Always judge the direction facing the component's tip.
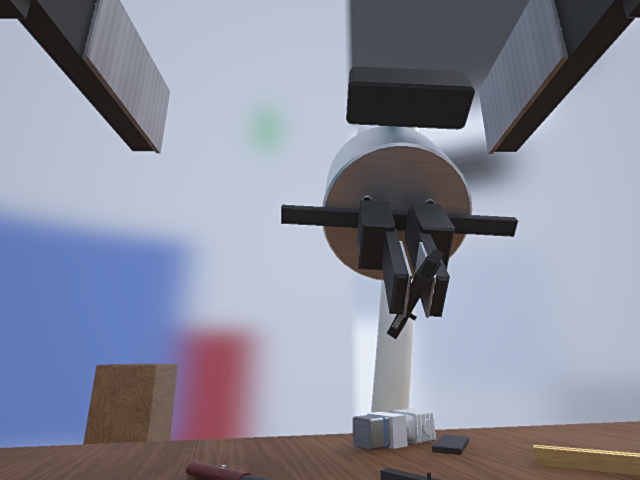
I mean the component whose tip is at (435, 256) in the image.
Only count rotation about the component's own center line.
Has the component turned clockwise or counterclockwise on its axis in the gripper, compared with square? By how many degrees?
clockwise, 31°
